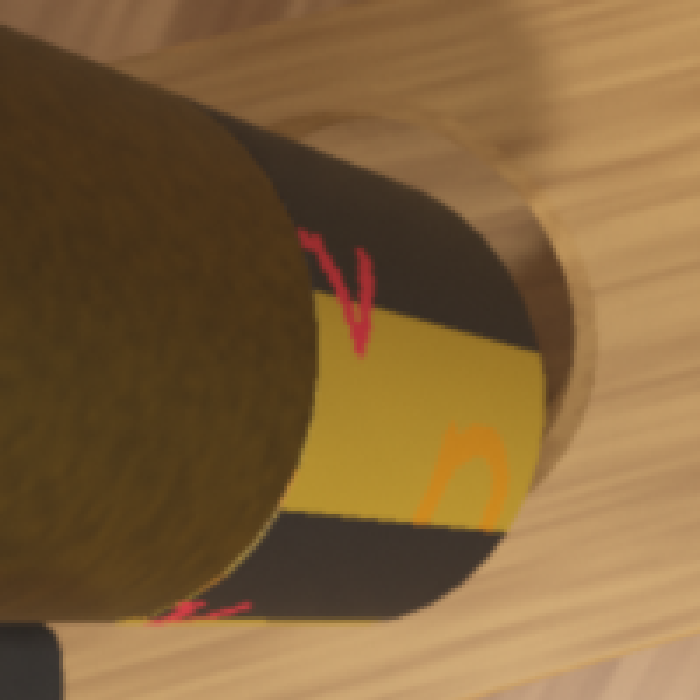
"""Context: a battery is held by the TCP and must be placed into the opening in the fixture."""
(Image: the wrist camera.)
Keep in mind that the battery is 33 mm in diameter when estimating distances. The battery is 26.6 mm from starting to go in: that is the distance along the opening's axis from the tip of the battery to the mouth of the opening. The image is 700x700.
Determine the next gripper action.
Swing the battery's rear end 26° to the right and 14° toward the bottom of the picture, pivoting on its leading end. Shift the battery 1.7 mm to the left and 3.1 mm toward the top of the picture. Then slide it straight in.

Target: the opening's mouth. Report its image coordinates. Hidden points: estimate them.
(364, 326)

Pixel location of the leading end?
(346, 402)

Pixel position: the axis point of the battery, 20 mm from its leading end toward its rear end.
(148, 364)

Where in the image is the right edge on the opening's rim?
(573, 321)

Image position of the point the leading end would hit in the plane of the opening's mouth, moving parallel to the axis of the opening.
(389, 362)
